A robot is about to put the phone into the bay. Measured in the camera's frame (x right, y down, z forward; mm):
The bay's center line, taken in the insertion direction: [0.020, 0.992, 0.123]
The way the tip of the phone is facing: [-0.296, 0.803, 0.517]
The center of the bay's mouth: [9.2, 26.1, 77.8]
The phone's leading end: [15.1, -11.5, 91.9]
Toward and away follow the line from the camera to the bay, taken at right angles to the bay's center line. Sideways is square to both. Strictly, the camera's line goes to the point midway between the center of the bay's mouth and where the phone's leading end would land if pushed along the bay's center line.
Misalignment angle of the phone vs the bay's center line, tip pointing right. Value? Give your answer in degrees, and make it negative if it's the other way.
-22
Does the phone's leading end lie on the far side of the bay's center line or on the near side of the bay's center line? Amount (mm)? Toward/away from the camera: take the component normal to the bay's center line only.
Far side, 19 mm
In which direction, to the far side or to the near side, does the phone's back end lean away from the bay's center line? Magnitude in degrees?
Near side, 23°
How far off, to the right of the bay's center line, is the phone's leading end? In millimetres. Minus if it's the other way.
4
